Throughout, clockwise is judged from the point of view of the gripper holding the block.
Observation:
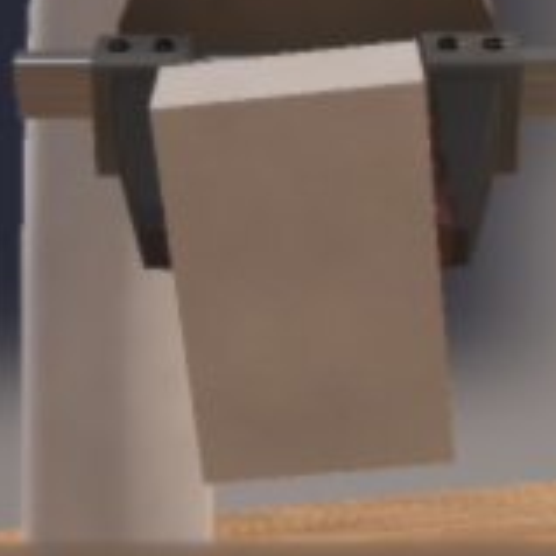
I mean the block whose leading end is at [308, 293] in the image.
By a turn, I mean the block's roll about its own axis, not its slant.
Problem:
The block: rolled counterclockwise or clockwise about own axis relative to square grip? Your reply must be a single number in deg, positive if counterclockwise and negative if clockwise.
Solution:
-6

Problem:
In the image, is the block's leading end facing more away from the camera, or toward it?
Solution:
Toward

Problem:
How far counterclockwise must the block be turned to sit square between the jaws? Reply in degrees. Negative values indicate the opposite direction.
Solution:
6
